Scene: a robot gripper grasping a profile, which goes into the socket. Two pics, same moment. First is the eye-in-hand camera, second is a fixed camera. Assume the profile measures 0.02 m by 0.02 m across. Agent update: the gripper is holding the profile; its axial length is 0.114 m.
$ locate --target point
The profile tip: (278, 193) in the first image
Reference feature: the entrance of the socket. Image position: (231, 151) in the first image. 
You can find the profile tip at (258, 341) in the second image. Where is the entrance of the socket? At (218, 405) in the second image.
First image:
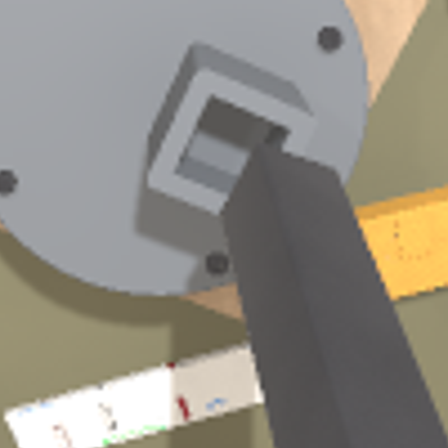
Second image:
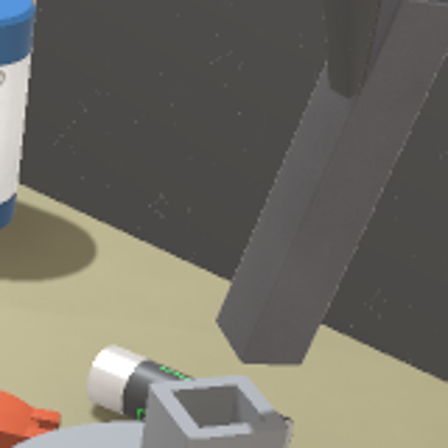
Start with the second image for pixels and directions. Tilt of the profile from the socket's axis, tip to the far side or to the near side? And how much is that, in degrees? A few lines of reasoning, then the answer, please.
If it were straight, the profile would be seen about 63° from end-on
It's seen about 59° from end-on
Its tail end leans 63 - 59 = 4° to the near side, so its tip points to the far side
Answer: Far side, 4 degrees

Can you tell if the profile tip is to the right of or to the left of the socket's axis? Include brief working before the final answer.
Tip at (258, 341), socket at (218, 405)
Gap along the axis ≈ 19.5 mm
Pushed straight in, it lands at (248, 402)
Its miss has a component of 29.2 px right
Scale that way ≈ 3.57 px/mm
Offset = 29.2 / 3.57 = 8.2 mm
Answer: Right

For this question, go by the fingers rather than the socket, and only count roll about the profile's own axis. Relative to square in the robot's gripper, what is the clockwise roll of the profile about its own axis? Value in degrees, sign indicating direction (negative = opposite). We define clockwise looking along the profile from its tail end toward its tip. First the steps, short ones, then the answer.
Across its tip, its midline runs from (227, 340) to (289, 342)
Square in the fingers, that would run from (237, 351) to (279, 332)
So it's rolled about 27° clockwise
Answer: 27

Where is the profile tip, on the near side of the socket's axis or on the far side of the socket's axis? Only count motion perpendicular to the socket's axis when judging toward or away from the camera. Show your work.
The second image: tip at (258, 341), socket at (218, 405)
The first image: tip at (278, 193), socket at (231, 151)
Let g be the gap along the axis, d the offset away from the second image's camera, and s the offset to the right in the second image
s ≈ 8.2 mm
In the second image it looks 19.2 mm out along the axis: 0.87 g + 0.49 d = 19.2
In the first image it looks 7.3 mm across the axis (right is positive): 0.93 d + 0.37 s = 7.3
Solving: g = 19.5 mm, d = 4.6 mm
Answer: Far side
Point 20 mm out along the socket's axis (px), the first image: (239, 178)
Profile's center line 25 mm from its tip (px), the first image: (300, 260)
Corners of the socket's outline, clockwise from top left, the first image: (210, 94), (291, 129), (252, 206), (172, 173)
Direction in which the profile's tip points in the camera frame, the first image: [-0.20, -0.66, 0.73]
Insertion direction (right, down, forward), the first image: [-0.15, -0.48, 0.87]
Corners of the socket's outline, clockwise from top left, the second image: (170, 390), (236, 384), (266, 421), (199, 428)
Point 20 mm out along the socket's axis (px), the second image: (228, 343)
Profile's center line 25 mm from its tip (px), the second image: (290, 269)
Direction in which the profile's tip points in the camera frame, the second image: [-0.35, 0.79, 0.50]
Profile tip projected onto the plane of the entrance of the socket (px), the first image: (268, 166)
